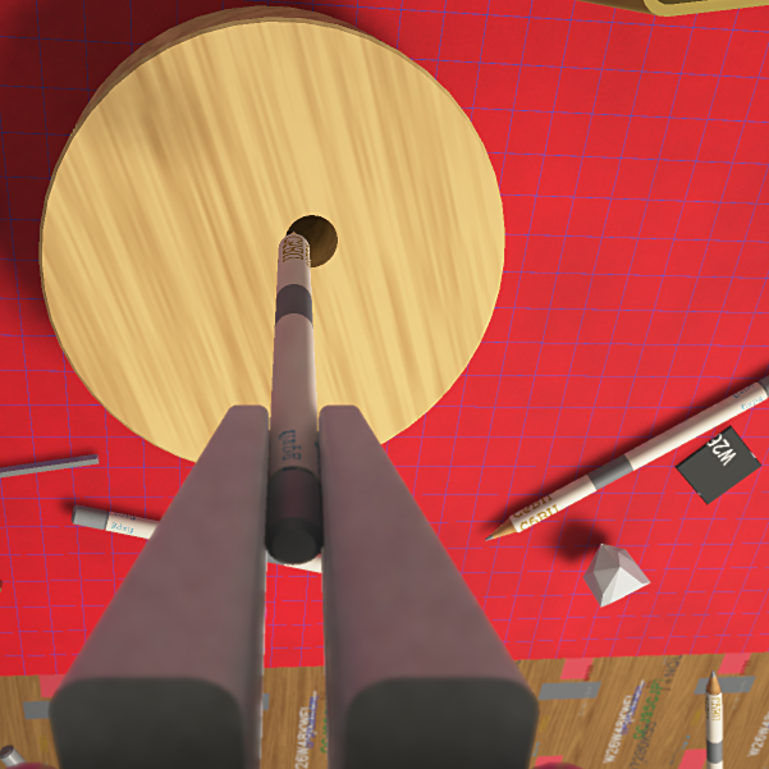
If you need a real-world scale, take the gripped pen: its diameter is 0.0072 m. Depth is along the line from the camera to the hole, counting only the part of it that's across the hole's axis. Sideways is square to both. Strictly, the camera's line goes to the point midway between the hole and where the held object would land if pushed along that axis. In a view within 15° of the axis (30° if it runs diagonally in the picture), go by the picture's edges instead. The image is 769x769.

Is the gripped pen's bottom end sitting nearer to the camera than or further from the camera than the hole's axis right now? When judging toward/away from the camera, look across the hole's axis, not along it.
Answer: nearer
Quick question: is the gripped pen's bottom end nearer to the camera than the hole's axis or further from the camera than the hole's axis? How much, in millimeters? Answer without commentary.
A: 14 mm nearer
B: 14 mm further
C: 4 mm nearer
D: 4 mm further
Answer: A
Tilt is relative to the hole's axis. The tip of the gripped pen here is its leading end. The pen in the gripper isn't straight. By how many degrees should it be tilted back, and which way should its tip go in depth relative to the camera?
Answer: 2°, tip toward the camera
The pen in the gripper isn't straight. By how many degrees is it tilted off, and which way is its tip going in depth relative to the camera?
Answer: 2°, tip away from the camera
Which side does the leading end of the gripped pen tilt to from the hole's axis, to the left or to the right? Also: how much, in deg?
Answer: right, 6°
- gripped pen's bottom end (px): [293, 233]
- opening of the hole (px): [311, 241]
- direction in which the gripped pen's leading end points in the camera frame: [0.00, -0.52, 0.86]
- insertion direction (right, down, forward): [-0.11, -0.51, 0.85]
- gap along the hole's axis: 30 mm
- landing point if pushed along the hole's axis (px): [282, 201]
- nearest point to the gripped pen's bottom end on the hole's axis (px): [326, 277]
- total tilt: 6°
